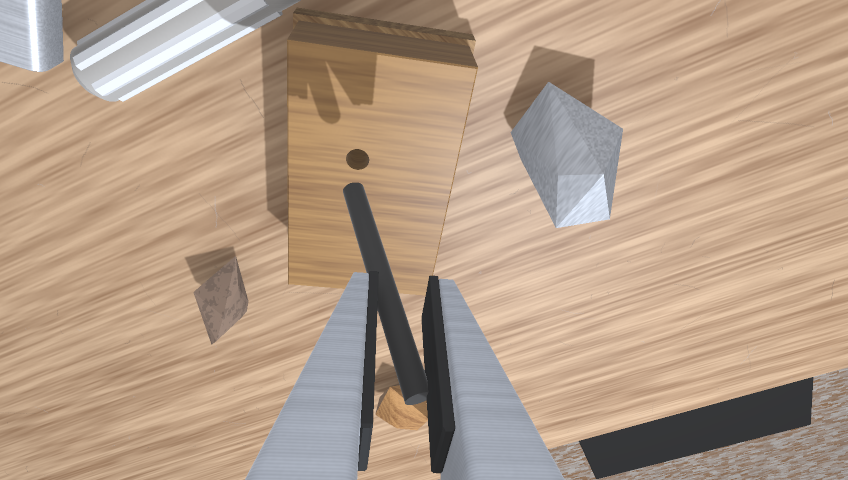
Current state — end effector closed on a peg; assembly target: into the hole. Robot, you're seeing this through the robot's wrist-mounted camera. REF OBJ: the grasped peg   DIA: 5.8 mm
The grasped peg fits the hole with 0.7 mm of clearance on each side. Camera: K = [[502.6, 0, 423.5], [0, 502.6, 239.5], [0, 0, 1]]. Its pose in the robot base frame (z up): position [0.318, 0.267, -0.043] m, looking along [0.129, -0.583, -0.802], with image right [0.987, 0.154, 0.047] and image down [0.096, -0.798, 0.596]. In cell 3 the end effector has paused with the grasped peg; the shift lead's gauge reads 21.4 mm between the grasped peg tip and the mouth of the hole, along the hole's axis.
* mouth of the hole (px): (357, 159)
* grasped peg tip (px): (353, 189)
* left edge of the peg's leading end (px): (342, 190)
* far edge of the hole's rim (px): (356, 169)
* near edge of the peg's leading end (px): (355, 182)
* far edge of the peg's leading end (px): (351, 197)
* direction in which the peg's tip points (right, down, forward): [-0.30, -0.77, 0.57]
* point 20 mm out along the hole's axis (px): (353, 193)
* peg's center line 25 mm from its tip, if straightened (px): (346, 245)
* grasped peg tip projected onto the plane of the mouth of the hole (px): (357, 153)
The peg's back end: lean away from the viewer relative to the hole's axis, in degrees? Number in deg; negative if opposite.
+14
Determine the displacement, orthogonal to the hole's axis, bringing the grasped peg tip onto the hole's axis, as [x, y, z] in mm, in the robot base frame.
[0.0, -2.0, 0.0]
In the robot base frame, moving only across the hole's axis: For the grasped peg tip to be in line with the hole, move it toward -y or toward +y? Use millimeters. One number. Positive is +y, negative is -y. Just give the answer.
-2
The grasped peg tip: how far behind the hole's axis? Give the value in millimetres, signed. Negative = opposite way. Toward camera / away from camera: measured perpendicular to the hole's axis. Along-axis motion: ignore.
-2
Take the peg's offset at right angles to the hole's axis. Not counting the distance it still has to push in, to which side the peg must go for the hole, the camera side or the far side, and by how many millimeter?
To the far side, 2 mm.
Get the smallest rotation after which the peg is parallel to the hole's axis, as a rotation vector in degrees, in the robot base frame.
[-14, -17, 0]
